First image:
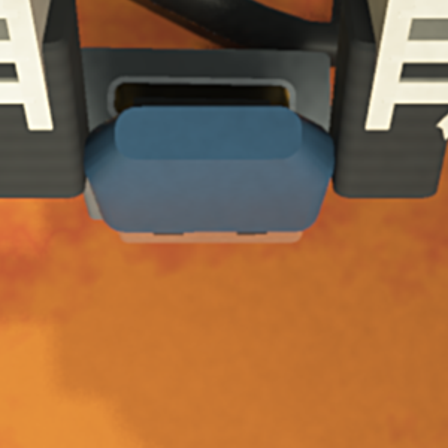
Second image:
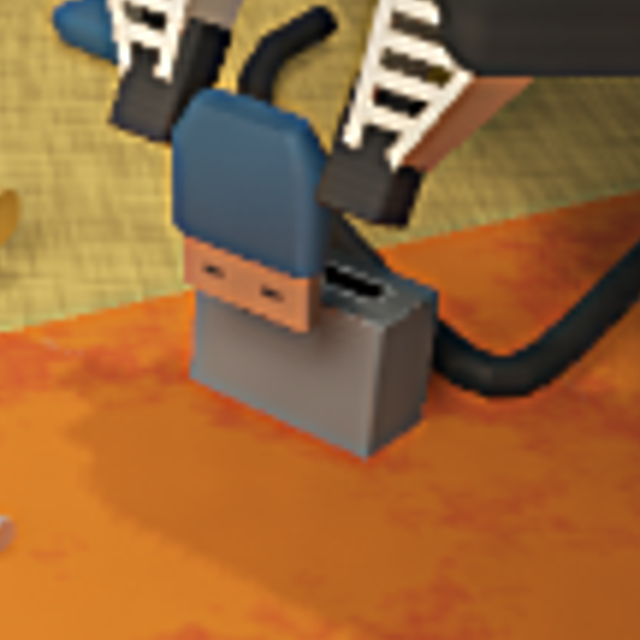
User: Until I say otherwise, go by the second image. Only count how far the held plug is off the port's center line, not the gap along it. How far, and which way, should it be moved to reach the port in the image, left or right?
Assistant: 9 mm right
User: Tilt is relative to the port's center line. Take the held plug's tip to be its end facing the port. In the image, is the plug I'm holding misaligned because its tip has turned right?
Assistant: Yes
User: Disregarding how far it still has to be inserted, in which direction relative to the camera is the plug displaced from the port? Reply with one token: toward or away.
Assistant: toward
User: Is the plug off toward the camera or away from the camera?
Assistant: toward the camera
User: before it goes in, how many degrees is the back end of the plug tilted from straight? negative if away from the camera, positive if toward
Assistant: +4.8°
